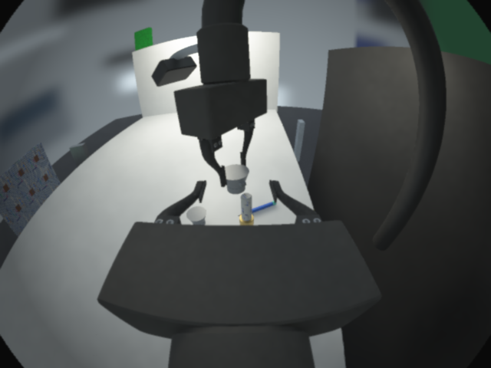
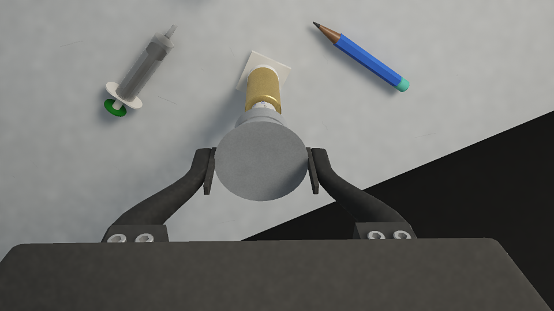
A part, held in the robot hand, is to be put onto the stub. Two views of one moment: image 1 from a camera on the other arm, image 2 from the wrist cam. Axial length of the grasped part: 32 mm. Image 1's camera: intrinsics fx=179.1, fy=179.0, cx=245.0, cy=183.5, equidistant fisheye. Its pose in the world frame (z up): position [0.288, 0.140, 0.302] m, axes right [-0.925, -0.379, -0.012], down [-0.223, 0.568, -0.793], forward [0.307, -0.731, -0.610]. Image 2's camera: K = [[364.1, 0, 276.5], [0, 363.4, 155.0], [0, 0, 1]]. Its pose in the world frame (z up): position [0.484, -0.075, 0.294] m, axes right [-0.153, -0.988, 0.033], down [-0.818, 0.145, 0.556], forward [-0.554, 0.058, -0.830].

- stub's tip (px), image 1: [246, 195]
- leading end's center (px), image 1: [236, 188]
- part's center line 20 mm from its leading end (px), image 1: [235, 178]
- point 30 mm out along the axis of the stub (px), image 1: [246, 180]
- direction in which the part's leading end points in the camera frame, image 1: [0.05, 0.81, 0.59]
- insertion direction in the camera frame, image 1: [0.01, 0.79, 0.61]
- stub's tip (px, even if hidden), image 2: [263, 153]
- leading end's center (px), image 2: [261, 132]
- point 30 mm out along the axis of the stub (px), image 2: [263, 185]
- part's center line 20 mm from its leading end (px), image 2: [261, 150]
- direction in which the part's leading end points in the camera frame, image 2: [-0.04, -0.52, 0.86]
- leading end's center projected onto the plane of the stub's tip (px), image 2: [261, 125]
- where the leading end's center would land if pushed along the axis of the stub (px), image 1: [236, 192]
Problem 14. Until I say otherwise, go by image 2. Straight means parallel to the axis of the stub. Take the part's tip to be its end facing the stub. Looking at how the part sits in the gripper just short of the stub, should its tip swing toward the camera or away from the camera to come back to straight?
Its tip should swing 3° toward the camera.
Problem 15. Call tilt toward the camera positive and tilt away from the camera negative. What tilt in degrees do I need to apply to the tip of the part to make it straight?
+3°
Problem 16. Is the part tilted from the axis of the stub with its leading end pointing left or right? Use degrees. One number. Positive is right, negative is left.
0
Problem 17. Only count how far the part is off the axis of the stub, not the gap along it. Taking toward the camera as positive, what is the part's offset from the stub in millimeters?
18.1 mm
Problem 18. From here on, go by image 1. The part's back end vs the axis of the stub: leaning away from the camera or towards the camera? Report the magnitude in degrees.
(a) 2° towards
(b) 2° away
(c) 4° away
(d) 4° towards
b
